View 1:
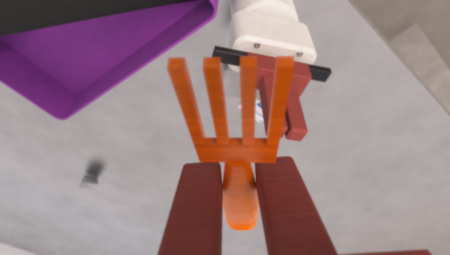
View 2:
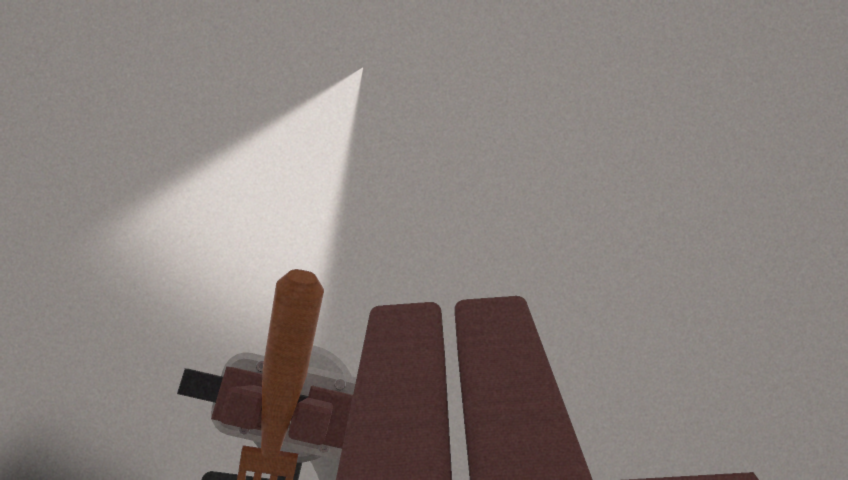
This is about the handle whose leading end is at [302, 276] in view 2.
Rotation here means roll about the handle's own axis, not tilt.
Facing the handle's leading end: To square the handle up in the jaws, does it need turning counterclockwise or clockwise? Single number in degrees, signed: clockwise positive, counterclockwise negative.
5
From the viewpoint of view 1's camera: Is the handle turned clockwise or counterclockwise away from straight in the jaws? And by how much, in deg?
5° clockwise
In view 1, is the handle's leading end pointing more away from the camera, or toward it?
Away
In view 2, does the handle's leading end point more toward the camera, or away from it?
Toward
